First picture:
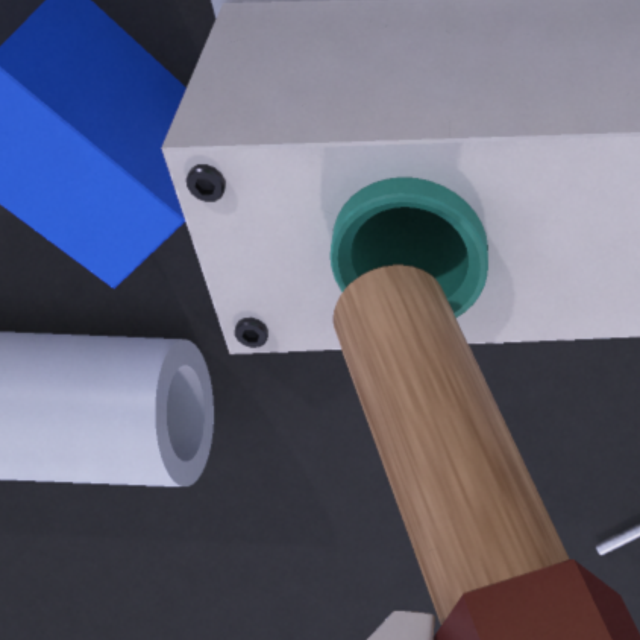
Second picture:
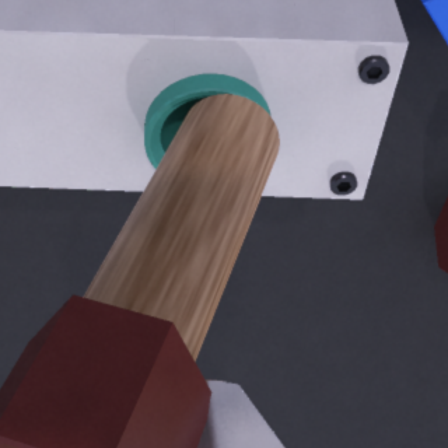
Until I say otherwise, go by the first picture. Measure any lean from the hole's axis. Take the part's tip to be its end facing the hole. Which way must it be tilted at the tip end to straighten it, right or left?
right

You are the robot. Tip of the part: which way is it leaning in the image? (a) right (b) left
b

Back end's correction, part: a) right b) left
b

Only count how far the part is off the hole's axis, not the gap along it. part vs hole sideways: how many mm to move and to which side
3.2 mm, right

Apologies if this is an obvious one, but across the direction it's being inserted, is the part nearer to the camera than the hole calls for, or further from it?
further

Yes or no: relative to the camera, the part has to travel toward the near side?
Yes

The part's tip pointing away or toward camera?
toward

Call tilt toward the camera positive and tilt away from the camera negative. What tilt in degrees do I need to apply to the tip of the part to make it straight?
-2°
